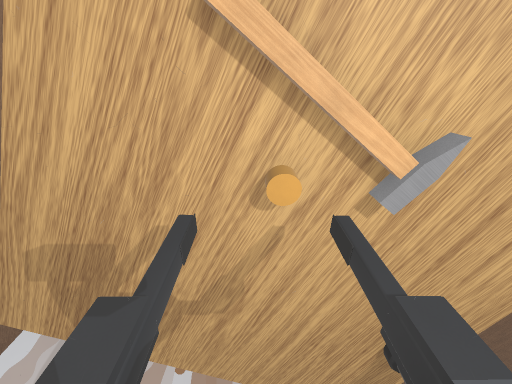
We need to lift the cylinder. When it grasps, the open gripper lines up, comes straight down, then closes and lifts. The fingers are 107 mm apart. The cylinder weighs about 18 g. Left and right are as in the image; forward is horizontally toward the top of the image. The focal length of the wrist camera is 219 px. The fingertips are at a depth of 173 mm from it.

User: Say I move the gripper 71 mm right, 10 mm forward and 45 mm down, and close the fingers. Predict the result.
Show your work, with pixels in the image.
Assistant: Open fingertips: (280, 186) and (390, 187)
Their height above the table: 13 mm
Way in: a finger hits the cylinder at (280, 198).
Answer: A finger hits the cylinder on the way in.

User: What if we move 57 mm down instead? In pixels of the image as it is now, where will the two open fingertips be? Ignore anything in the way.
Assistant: (209, 190) and (313, 191)

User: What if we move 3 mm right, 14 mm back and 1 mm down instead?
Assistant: (201, 236) and (331, 236)

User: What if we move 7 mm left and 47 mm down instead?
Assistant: (200, 195) and (308, 196)

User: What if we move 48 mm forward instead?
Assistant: (188, 164) and (341, 166)
